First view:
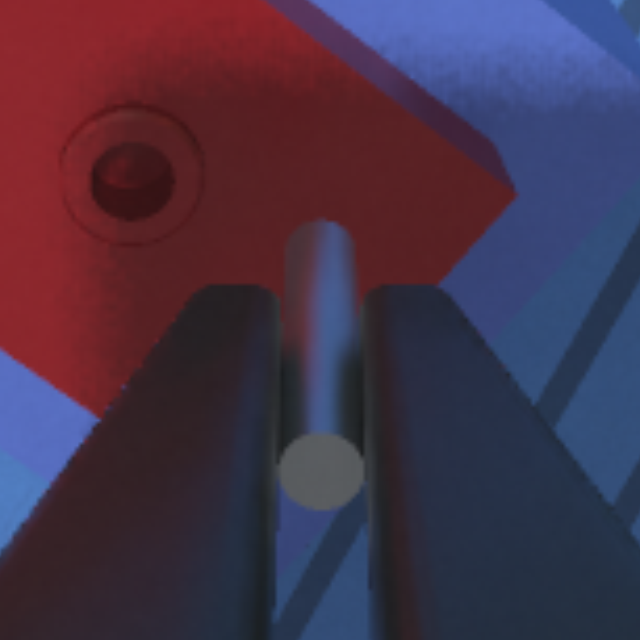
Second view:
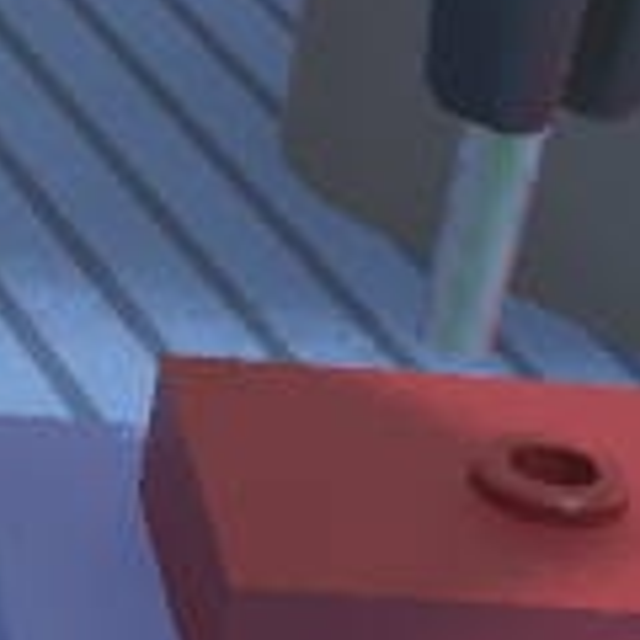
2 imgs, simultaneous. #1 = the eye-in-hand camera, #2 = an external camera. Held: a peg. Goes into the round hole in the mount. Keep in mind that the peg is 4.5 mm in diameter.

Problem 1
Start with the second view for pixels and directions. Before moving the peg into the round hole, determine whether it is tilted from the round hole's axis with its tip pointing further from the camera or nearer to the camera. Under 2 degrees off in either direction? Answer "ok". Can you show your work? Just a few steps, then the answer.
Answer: If it were straight, the peg would be seen about 67° from end-on
It's seen about 71° from end-on
Its back end leans 71 - 67 = 4° further from the camera, so its tip points nearer to the camera
Answer: Nearer
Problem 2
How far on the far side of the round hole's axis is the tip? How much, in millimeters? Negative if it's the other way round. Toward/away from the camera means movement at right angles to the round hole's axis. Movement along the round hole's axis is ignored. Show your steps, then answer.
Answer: The second view: tip at (453, 341), round hole at (554, 465)
The first view: tip at (320, 253), round hole at (132, 181)
Let g be the gap along the axis, d the offset away from the second view's camera, and s the offset to the right in the second view
s ≈ -7.2 mm
In the second view it looks 5.8 mm out along the axis: 0.91 g + 0.42 d + 0.01 s = 5.8
In the first view it looks 11.4 mm across the axis (right is positive): -0.86 d - 0.51 s = 11.4
Solving: g = 10.6 mm, d = -9.0 mm
Answer: -9.0
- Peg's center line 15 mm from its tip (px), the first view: (321, 359)
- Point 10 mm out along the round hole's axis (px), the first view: (136, 241)
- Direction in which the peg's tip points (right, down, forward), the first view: [0.02, -0.29, 0.96]
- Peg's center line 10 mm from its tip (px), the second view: (493, 179)
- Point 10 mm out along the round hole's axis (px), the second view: (583, 314)
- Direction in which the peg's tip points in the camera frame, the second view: [-0.22, 0.94, 0.27]
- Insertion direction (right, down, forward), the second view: [-0.15, 0.93, 0.34]
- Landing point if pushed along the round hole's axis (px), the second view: (423, 506)
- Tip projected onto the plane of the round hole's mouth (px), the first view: (304, 188)
